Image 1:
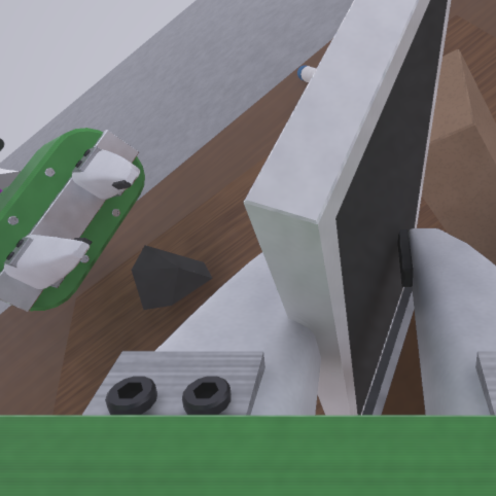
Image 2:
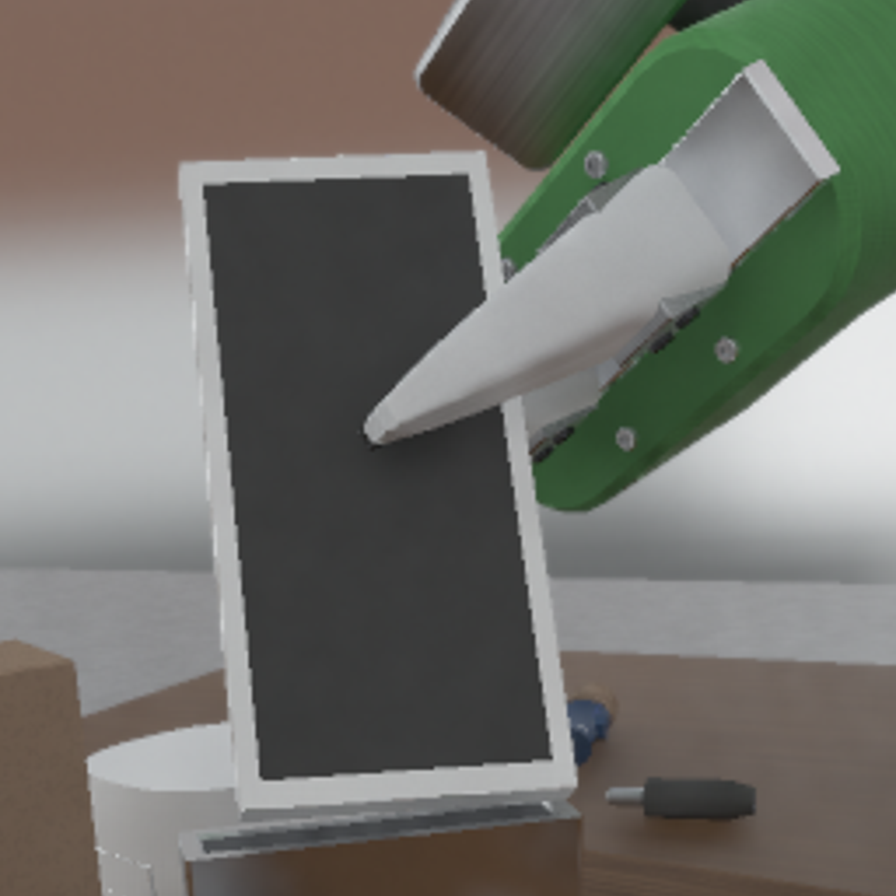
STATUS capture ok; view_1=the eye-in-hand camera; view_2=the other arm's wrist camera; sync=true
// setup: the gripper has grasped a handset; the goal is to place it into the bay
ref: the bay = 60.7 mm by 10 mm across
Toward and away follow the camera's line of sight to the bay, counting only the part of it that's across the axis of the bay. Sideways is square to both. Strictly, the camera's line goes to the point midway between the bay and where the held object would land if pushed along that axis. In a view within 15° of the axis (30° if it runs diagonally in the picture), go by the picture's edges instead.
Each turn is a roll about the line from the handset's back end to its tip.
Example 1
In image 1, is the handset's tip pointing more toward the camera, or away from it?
away
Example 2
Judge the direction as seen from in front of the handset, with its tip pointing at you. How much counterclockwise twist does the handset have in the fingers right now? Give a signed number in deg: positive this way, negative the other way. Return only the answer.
19
